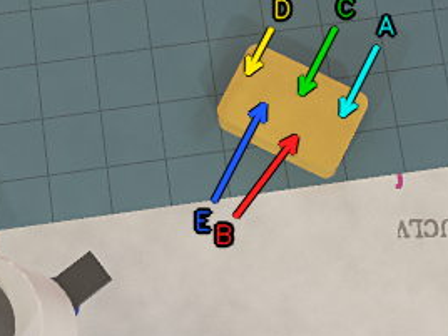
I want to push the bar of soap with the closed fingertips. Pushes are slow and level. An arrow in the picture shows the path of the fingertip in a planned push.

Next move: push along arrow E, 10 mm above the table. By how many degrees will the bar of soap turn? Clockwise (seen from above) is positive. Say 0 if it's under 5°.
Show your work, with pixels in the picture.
The push goes from [214, 200] to [263, 105].
In the picture, it goes mostly up.
The center of mass is at [291, 111].
The push's line passes left of the center of mass.
Pushing up, left of the center of mass, turns it clockwise.
Answer: 28
